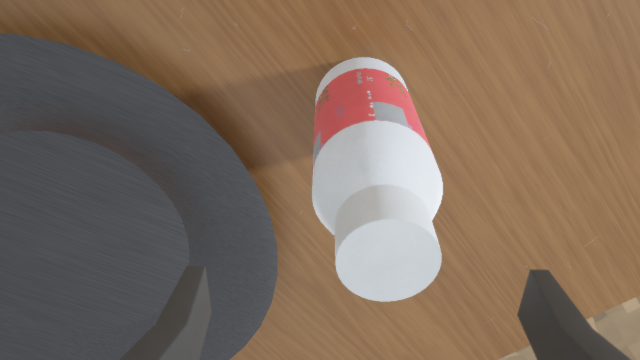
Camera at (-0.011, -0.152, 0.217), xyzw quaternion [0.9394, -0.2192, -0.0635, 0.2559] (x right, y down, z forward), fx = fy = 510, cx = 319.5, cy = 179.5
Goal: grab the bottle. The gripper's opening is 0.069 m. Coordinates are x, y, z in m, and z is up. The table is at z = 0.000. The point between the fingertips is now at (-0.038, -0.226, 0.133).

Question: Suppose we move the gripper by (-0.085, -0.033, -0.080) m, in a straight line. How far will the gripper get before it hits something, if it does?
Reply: About 0.033 m

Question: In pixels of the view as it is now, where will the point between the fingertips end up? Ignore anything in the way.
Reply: (199, 279)

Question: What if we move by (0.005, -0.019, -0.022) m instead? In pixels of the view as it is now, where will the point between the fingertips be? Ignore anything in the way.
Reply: (406, 276)

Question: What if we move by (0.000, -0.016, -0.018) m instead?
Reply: (385, 284)

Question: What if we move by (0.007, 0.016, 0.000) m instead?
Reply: (364, 226)
